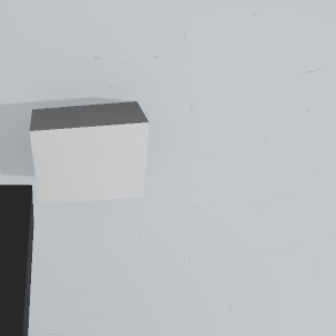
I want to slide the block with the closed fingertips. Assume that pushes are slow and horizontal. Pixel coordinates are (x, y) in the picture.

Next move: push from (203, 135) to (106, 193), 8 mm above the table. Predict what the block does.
It slides, and turns clockwise by about 40° (seen from above).
